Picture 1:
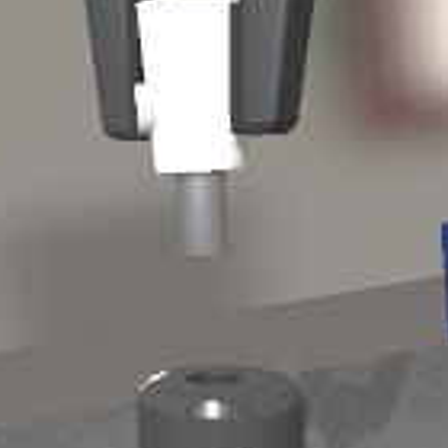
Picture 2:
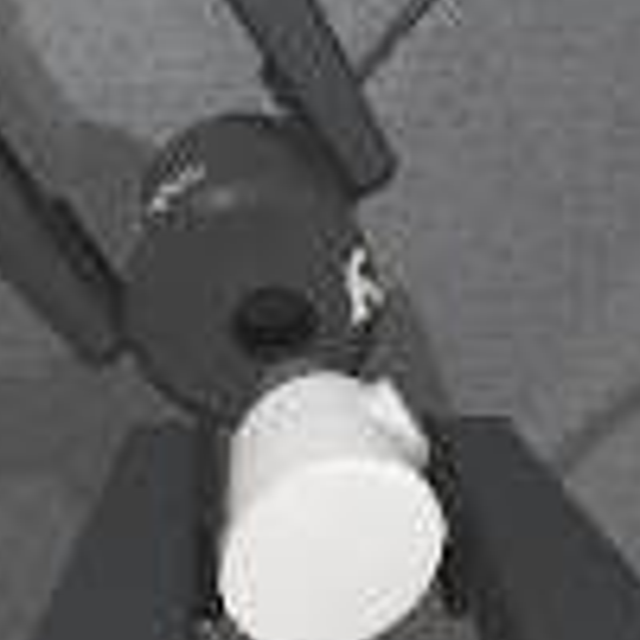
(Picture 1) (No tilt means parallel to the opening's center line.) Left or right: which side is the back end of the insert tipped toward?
Left

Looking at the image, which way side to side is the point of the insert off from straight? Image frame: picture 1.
Right

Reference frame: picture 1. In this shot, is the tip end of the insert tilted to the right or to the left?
It's tilted to the right.

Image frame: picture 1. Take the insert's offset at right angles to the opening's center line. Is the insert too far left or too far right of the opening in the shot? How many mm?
Left, 1.5 mm

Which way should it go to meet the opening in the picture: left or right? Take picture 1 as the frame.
Right

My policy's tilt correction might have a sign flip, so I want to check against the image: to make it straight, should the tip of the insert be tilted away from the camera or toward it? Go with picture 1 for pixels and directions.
The tip should be tilted toward the camera.

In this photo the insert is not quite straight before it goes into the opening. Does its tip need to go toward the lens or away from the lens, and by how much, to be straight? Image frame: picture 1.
Toward the lens, 4°

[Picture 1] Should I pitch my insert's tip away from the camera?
No.
